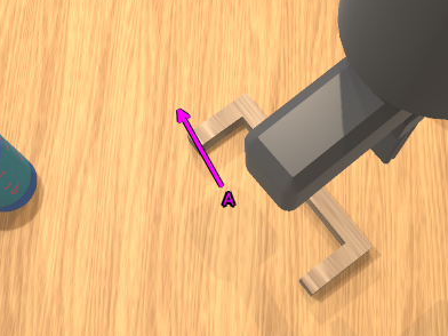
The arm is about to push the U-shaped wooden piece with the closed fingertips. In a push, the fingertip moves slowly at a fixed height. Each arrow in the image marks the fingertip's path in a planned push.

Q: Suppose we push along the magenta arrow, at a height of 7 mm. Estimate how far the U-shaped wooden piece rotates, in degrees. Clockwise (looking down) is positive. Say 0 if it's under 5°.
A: 14
